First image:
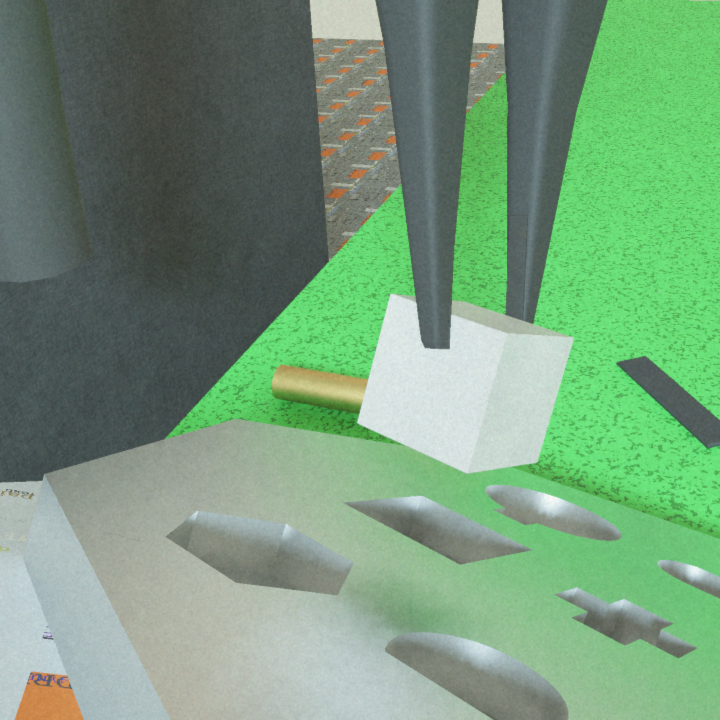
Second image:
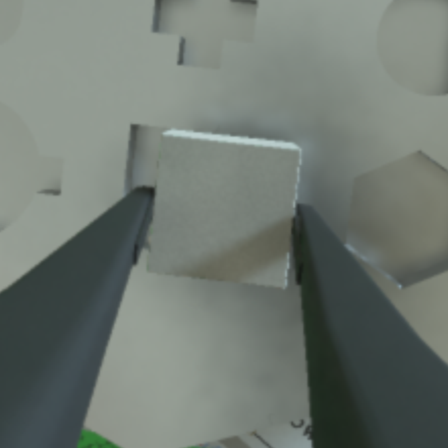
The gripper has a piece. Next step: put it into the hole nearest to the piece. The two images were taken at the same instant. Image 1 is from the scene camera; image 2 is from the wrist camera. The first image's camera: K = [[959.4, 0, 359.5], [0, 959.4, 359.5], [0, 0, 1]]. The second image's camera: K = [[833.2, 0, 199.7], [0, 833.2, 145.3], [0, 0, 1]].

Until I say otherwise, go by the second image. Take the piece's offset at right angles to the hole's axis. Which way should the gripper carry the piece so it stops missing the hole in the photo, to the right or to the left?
It should carry it to the left.

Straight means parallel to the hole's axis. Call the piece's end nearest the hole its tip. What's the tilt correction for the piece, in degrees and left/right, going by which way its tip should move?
3° right

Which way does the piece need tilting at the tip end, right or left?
Right

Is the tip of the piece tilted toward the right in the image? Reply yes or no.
no

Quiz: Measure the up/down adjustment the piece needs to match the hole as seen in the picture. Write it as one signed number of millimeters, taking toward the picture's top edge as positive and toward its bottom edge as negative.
-1.4 mm
